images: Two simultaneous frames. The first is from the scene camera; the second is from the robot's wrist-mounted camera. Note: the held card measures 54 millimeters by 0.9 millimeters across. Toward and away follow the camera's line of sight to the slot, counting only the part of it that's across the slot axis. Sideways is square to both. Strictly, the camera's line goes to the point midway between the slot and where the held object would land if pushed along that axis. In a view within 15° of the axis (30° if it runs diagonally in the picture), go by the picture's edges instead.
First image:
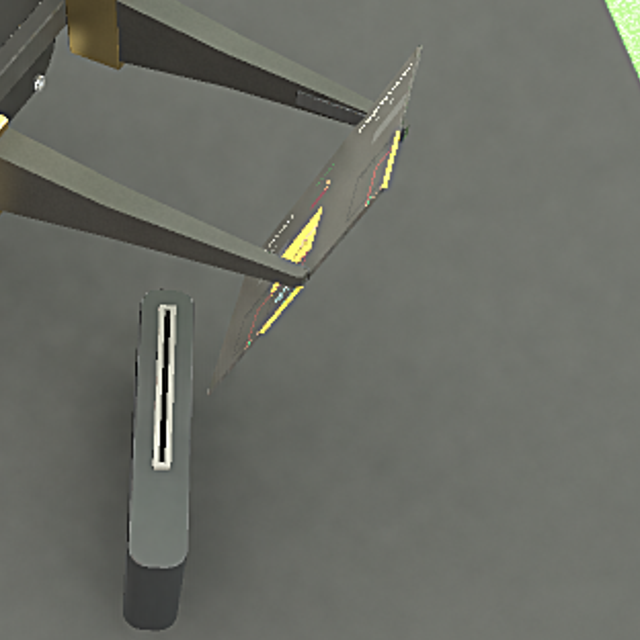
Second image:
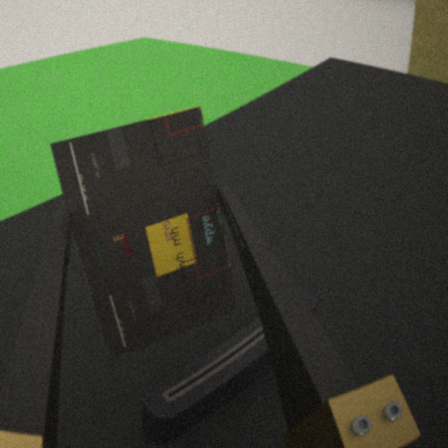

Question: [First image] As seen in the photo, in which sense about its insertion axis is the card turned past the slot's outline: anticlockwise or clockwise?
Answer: clockwise

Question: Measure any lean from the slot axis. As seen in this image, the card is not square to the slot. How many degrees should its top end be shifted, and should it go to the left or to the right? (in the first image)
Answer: 22 degrees, to the left

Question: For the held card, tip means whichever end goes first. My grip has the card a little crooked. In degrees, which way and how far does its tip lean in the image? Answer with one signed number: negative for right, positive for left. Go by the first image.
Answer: 22°

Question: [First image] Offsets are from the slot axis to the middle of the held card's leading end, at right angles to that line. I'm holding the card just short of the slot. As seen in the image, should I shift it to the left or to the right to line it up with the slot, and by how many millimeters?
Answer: To the left, 16.1 mm

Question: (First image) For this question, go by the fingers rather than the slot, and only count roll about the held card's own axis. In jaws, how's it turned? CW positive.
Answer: -12°

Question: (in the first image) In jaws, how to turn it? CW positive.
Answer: +12°

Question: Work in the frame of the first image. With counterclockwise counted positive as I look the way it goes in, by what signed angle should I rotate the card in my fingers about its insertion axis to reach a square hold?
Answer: -12°

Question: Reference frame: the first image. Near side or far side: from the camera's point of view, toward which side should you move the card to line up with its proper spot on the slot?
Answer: Near side
